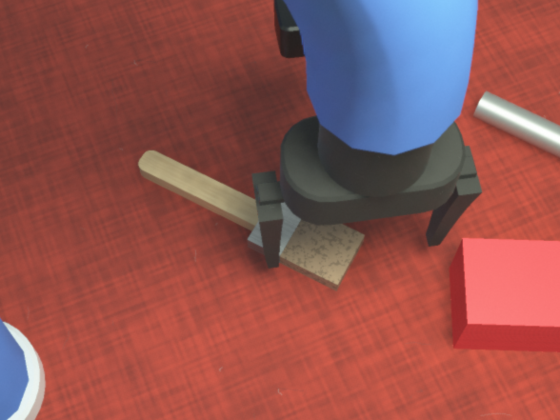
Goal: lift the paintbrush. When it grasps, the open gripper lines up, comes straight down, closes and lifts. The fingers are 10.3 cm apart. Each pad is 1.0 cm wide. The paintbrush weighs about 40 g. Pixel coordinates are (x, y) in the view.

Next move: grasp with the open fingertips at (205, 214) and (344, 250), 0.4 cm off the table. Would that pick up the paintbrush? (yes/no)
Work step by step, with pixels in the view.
Way in: a finger hits the paintbrush at (346, 241).
Answer: no
